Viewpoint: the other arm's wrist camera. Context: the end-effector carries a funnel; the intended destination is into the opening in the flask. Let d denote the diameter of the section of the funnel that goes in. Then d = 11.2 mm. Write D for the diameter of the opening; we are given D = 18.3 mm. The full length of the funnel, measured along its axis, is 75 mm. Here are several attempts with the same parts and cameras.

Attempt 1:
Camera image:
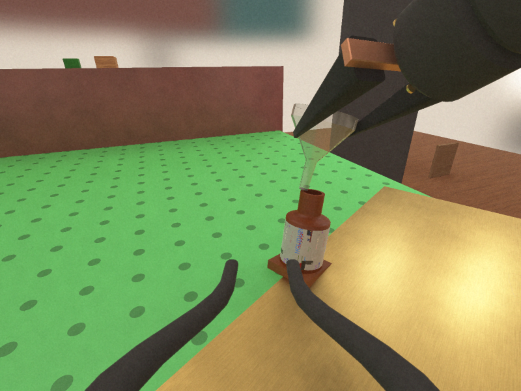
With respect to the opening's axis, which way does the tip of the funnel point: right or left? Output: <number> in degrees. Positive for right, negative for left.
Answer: -6.6
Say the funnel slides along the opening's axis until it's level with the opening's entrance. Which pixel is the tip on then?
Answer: [303, 189]
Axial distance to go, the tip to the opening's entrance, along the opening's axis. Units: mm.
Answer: 0.7 mm

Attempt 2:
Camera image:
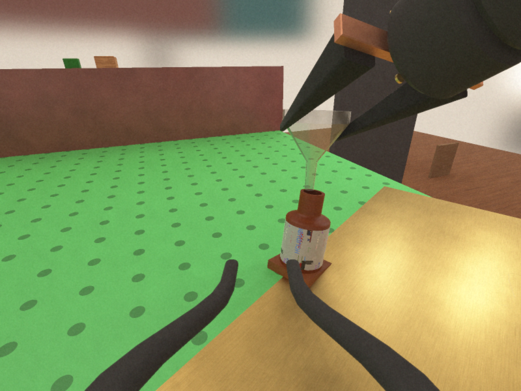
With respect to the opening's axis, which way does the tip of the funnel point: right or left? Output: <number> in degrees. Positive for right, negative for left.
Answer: +4.2
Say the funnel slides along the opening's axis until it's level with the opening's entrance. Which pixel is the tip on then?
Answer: [309, 190]
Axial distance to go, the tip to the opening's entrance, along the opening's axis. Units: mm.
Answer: 0.9 mm

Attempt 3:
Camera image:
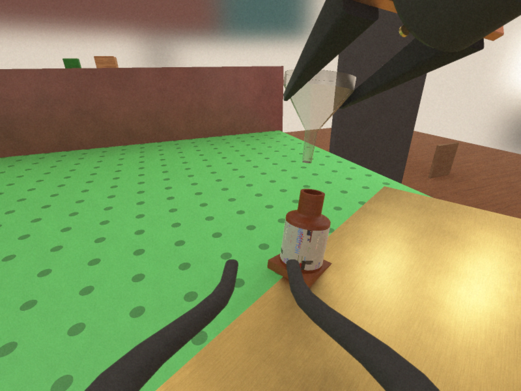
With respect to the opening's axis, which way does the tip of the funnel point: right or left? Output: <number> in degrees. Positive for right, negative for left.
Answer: +0.6
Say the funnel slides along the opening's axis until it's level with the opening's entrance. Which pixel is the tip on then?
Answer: [302, 191]
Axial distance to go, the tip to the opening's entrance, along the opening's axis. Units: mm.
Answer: 28.5 mm

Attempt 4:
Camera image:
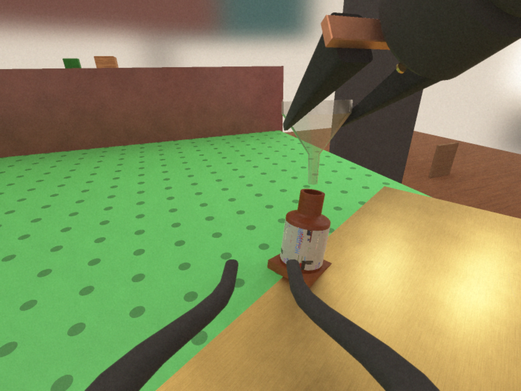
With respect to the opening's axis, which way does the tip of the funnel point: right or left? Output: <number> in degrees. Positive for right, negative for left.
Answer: +6.9
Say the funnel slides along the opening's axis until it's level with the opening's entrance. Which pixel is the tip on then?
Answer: [311, 192]
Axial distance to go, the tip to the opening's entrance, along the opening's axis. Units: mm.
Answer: 9.0 mm
